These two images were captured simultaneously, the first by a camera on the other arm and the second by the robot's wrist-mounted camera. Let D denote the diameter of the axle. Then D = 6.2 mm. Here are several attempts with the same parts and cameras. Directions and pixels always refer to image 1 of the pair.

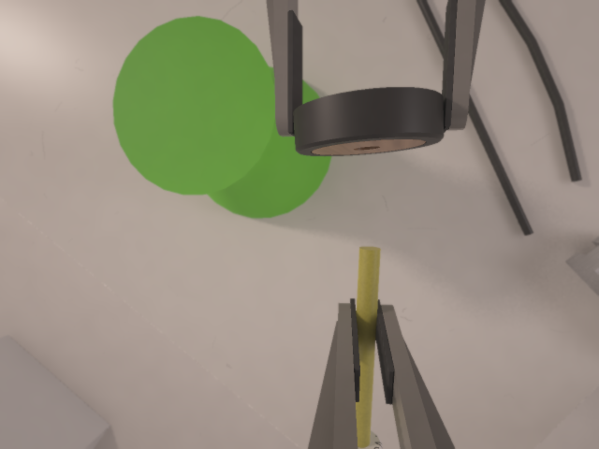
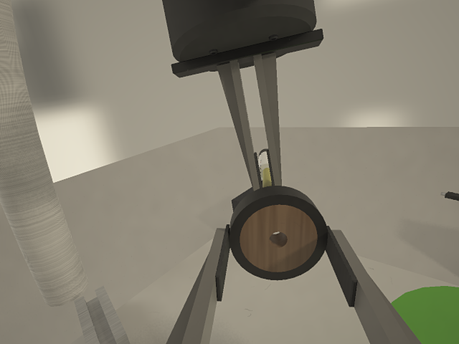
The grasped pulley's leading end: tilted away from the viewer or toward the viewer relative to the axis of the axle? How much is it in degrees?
0 deg
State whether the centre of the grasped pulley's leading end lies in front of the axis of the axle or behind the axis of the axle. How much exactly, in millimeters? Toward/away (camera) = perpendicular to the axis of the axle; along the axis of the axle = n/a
In front, 4 mm
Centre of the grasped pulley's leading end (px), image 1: [366, 148]
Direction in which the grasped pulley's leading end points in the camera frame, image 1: [0.06, 0.99, 0.10]

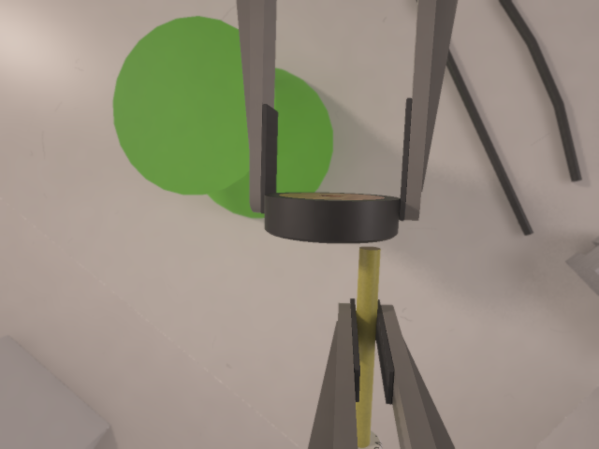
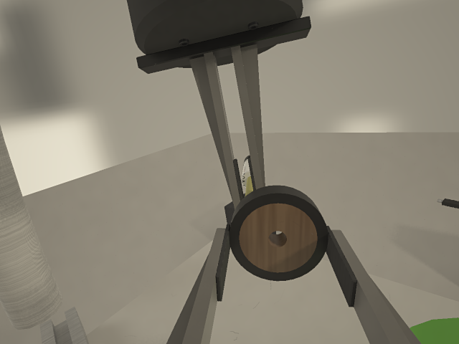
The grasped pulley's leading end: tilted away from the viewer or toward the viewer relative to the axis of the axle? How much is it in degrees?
Away, 2 deg
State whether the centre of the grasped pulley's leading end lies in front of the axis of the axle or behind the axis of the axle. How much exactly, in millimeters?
Behind, 1 mm
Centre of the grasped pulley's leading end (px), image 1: [330, 231]
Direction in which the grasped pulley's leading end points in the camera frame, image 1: [-0.02, 0.99, 0.15]

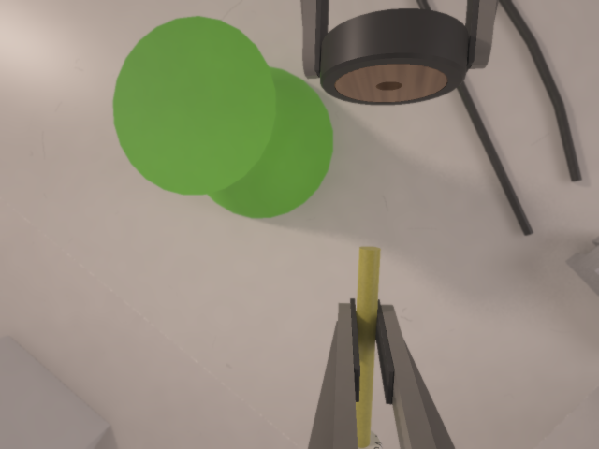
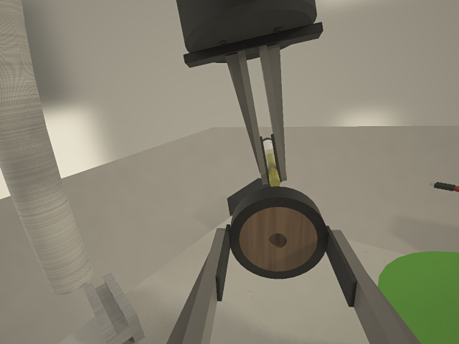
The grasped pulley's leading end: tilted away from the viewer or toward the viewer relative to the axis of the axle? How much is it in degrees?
Toward, 3 deg
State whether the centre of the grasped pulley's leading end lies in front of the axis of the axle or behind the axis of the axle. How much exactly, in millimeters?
Behind, 3 mm
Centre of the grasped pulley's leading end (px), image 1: [389, 86]
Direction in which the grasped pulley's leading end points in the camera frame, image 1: [-0.04, 1.00, 0.06]

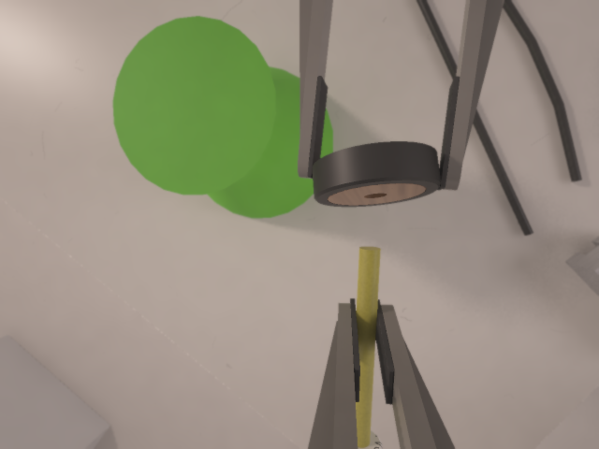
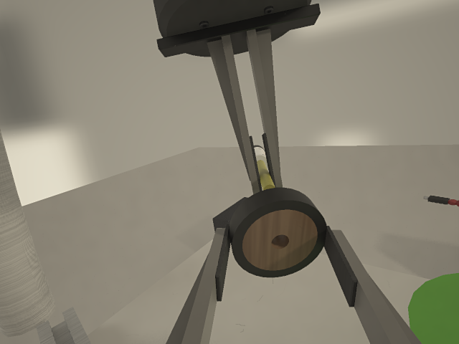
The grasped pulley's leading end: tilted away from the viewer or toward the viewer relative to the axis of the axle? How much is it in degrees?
Toward, 13 deg
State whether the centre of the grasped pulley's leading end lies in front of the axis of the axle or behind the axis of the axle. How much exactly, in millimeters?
Behind, 11 mm
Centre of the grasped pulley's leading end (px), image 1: [375, 195]
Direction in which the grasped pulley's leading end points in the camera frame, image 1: [0.06, 0.99, -0.13]
